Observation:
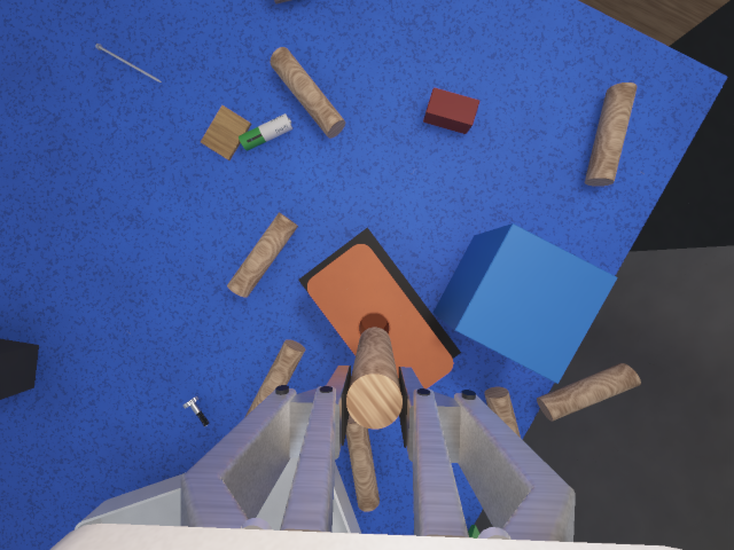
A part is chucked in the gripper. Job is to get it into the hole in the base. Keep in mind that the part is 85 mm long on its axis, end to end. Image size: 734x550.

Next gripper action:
It's lined up and straight, so slide it straight in.
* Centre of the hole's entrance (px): (374, 328)
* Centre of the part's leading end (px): (374, 342)
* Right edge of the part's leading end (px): (390, 343)
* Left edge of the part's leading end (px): (359, 342)
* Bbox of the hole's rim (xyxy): [358, 313, 389, 343]
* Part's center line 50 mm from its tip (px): (374, 369)
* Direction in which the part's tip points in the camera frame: [0.03, -0.03, 1.00]
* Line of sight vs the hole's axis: 12°
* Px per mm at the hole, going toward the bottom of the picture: 1.2
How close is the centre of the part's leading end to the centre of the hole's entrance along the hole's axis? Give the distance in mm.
Can't tell exactly when looking along the axis: roughly 20 to 45 mm. A side view would settle it.
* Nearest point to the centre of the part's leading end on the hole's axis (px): (373, 341)
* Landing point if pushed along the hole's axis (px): (374, 329)
